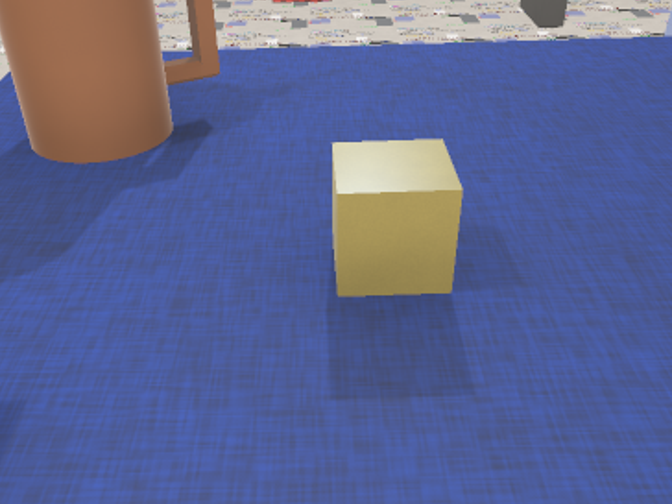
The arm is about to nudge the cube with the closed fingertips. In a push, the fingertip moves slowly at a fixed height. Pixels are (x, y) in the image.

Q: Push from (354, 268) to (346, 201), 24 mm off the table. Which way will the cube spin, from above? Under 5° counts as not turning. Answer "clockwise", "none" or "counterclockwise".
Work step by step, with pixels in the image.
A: In the image, it goes mostly up.
The center of mass is at (390, 216). Projected to the push's height, it's at (391, 203).
The push's line passes left of the center of mass.
Pushing up, left of the center of mass, turns it clockwise.
Answer: clockwise
